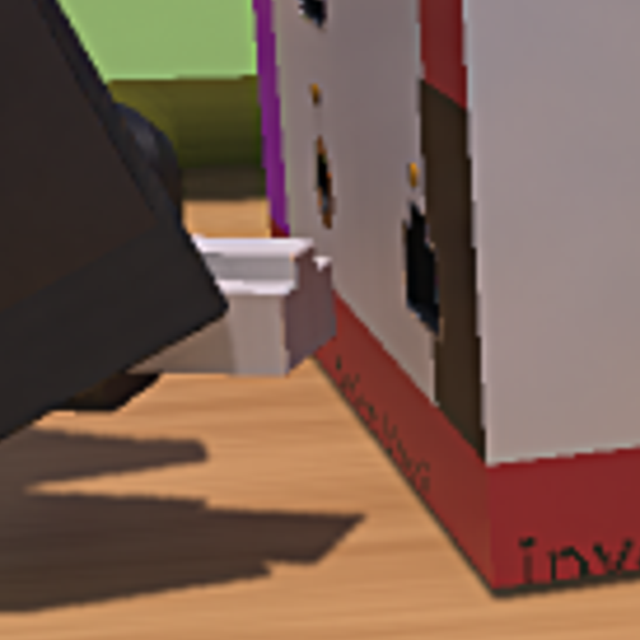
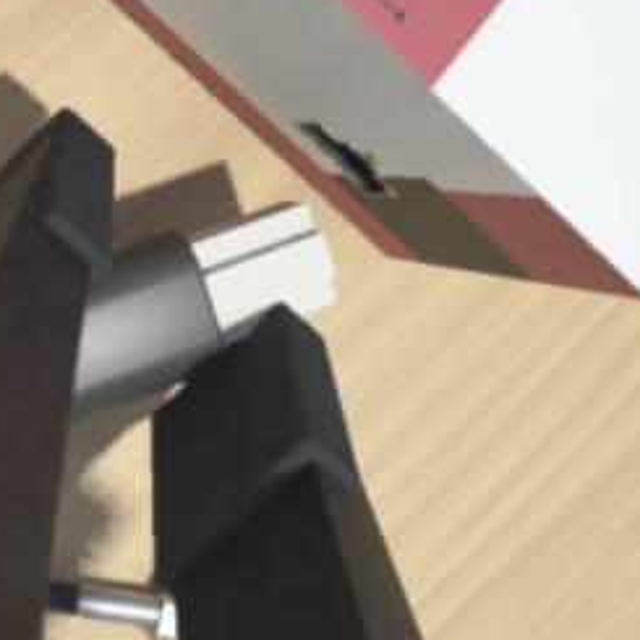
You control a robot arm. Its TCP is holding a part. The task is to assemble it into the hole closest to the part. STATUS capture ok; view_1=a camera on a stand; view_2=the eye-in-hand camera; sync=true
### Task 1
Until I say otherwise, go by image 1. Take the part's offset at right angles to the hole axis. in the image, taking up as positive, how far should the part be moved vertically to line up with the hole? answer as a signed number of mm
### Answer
+2.0 mm

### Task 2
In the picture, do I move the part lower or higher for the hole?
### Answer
Move it higher in the picture.

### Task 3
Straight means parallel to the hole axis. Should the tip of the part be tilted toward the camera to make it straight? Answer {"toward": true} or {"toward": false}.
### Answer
{"toward": false}

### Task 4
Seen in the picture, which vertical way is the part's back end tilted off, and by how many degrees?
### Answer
Up, 7°

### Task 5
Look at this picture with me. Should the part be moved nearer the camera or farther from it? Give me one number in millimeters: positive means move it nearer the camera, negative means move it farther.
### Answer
-3.9 mm

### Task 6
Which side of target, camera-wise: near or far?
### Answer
Near.
